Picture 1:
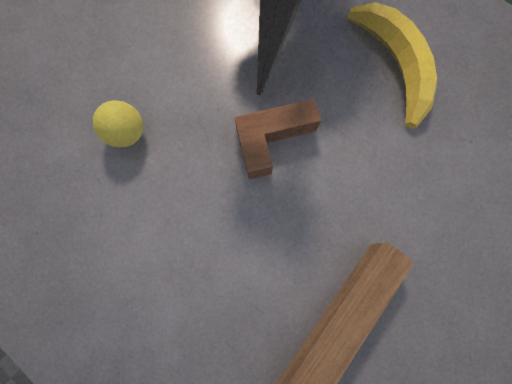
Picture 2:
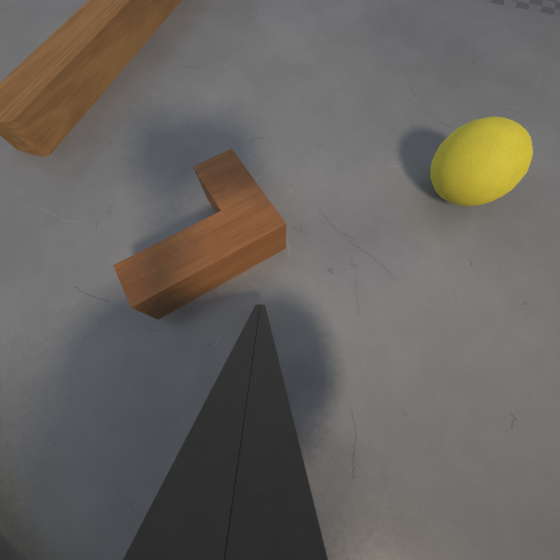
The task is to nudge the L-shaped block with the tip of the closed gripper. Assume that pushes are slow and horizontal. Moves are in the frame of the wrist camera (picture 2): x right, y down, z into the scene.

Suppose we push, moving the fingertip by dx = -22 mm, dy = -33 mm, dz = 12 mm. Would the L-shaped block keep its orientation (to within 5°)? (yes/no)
yes

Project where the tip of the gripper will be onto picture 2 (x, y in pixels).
(220, 243)

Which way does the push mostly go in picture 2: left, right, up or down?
up

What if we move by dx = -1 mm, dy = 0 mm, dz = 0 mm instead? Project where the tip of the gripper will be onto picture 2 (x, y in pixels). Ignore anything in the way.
(257, 310)

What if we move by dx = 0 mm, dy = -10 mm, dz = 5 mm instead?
(261, 288)

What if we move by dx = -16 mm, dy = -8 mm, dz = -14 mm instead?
(219, 294)

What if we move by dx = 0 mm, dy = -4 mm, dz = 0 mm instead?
(261, 302)

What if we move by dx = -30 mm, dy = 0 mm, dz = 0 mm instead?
(196, 310)
